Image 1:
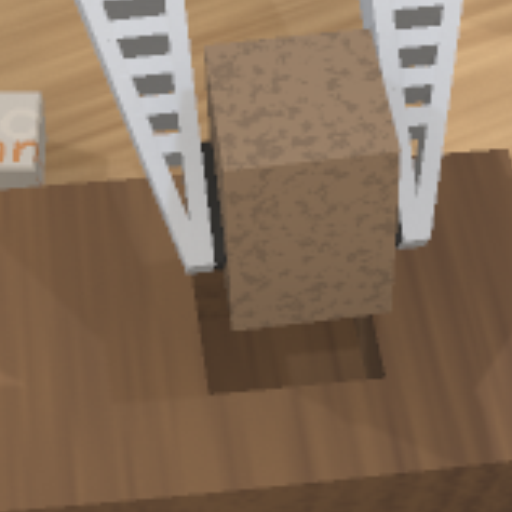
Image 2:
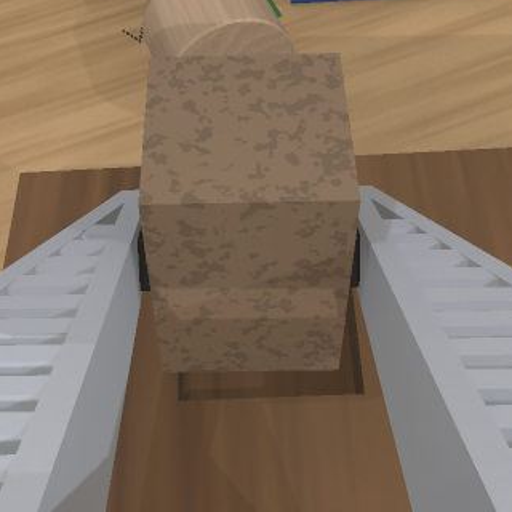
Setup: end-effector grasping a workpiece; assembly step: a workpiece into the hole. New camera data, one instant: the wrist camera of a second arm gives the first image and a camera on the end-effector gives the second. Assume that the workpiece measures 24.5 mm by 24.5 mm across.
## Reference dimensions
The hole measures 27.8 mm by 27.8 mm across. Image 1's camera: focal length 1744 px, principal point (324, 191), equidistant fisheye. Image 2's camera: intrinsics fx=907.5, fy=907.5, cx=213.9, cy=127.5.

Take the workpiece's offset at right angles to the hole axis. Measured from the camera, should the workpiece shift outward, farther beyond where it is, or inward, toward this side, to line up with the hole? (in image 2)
Outward
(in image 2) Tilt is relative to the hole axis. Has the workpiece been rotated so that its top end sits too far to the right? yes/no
yes
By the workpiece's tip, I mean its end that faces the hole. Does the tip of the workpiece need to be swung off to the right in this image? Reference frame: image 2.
Yes.
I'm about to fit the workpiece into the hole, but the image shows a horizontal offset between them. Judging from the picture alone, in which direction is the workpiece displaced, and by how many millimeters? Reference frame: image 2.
Left, 2.6 mm.
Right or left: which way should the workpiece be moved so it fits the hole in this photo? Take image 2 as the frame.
right
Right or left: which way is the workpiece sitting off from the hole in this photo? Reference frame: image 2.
left
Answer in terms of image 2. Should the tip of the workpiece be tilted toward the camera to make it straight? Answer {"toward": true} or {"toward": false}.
{"toward": false}
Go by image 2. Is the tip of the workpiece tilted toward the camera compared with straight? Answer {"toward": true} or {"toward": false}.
{"toward": true}
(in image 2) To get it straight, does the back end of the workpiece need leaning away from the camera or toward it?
Toward the camera
